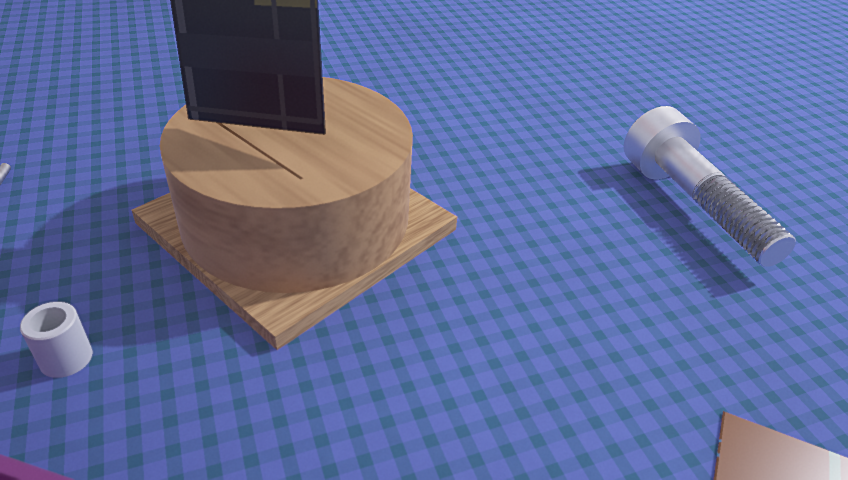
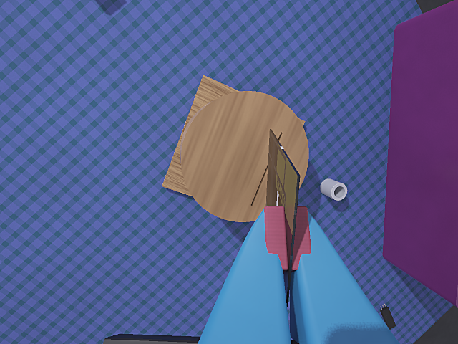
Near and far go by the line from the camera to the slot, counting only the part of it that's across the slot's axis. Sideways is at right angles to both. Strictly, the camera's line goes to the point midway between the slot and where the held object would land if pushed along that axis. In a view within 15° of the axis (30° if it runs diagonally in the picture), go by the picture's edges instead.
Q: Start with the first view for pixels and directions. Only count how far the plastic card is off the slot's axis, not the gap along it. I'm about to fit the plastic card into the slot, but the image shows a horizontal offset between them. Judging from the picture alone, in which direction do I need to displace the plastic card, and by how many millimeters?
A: Left, 1.7 mm.
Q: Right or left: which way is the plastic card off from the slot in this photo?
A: It's off to the right.
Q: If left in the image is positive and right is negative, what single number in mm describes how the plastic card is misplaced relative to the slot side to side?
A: -1.7 mm
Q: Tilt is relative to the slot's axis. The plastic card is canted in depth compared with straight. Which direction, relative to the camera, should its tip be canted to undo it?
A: Away from the camera
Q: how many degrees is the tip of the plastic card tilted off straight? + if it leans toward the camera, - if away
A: +16°
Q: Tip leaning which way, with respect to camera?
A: Toward the camera.
